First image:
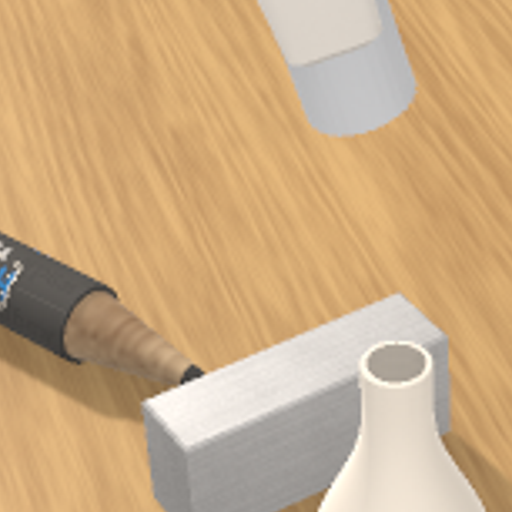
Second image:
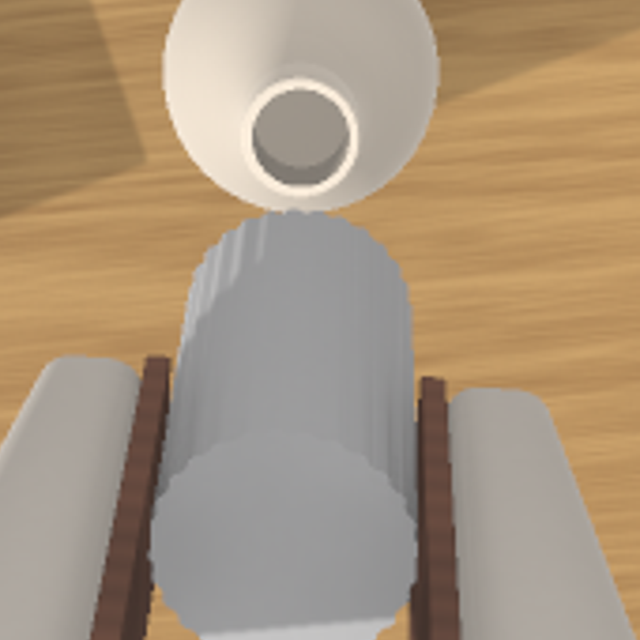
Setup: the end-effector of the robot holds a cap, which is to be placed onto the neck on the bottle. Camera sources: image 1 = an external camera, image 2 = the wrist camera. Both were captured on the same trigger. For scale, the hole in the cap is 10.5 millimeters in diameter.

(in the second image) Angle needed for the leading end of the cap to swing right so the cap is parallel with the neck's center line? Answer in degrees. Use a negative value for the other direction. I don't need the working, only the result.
-2
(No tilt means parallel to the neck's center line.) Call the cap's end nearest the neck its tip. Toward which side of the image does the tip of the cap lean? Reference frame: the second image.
Right
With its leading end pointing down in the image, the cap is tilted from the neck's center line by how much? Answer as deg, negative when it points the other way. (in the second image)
-15
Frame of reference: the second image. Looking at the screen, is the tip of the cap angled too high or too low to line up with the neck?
Too high
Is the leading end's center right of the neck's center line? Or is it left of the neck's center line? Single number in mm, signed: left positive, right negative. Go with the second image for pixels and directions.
0.1
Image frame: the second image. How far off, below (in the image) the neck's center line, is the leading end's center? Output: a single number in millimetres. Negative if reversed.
3.4
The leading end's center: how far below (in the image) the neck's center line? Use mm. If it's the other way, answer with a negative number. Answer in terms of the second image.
3.4
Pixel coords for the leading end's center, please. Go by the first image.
(361, 100)
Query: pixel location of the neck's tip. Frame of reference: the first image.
(396, 363)
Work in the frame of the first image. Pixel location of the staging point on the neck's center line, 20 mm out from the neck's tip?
(392, 246)
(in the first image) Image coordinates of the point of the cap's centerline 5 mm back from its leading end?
(349, 68)
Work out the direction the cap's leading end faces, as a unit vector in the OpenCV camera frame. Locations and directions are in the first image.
[0.29, 0.74, 0.61]
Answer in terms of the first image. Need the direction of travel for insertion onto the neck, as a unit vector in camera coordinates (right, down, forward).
[0.04, 0.78, 0.62]
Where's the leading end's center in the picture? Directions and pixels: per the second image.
(299, 310)
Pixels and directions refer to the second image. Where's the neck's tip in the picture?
(300, 137)
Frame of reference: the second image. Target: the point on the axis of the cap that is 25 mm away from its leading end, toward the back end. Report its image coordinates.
(282, 549)
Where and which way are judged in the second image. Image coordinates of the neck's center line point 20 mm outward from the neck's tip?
(301, 185)
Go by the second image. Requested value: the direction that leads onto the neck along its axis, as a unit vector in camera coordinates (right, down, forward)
[0.03, -0.01, 1.00]
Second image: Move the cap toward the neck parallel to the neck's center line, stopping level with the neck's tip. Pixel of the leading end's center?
(299, 178)
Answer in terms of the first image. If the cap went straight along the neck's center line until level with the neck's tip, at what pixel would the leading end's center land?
(372, 366)
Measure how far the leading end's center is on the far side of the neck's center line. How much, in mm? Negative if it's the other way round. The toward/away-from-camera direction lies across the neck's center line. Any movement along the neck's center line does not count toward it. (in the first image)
-0.6
